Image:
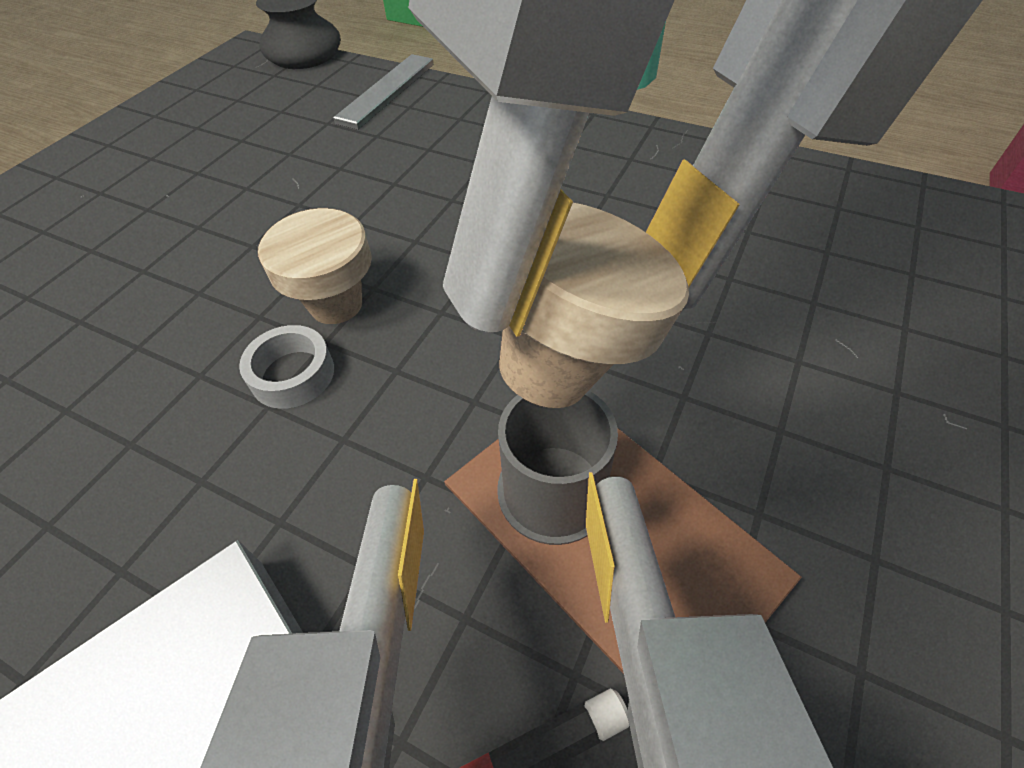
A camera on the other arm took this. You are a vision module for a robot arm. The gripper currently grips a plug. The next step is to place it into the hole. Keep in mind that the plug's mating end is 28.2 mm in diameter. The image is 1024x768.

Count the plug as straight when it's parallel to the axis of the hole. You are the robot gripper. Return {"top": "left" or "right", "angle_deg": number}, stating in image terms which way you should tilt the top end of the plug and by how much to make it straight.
{"top": "left", "angle_deg": 18}

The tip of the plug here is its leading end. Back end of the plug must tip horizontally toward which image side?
Left

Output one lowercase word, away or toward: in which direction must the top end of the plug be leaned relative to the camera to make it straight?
toward

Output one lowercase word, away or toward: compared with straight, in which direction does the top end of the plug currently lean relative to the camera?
away

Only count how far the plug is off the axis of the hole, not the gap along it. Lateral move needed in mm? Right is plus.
4.2 mm

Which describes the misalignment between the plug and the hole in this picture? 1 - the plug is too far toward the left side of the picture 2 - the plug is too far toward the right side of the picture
1

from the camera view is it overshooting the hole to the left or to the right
to the left
